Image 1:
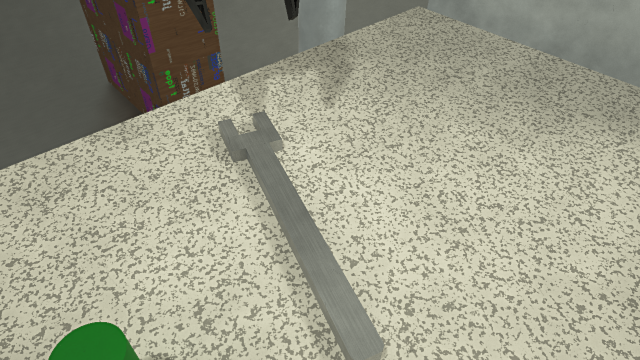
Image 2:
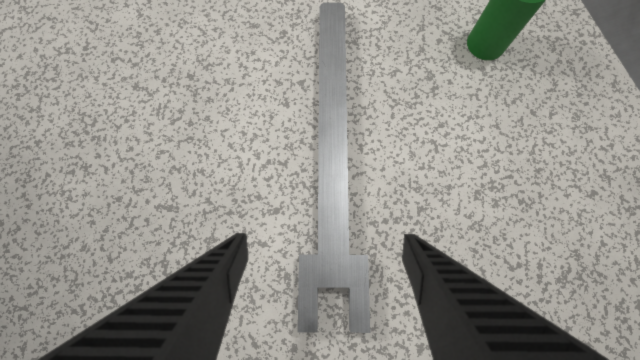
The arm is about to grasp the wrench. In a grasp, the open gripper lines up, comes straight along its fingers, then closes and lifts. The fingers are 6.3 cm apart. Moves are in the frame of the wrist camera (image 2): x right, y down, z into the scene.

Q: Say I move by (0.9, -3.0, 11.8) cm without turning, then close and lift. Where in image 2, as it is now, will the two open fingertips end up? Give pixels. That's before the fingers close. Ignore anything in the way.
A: (292, 176) and (377, 176)

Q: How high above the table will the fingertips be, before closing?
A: 2.1 cm

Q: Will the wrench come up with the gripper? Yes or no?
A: No

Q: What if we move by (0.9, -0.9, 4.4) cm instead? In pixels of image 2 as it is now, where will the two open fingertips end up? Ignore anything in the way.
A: (281, 214) and (399, 215)

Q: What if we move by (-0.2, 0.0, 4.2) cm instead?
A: (259, 231) and (379, 232)
